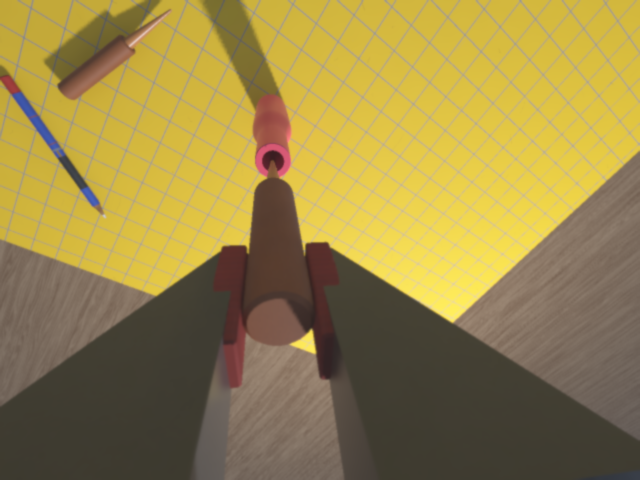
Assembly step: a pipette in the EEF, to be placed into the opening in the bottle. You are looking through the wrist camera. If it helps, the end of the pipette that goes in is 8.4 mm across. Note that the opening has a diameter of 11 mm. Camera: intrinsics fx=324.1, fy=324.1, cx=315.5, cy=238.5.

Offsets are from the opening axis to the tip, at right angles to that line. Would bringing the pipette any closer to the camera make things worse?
Yes

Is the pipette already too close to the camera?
Yes

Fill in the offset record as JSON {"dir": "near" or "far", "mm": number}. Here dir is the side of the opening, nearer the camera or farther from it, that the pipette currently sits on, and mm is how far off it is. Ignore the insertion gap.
{"dir": "near", "mm": 1}
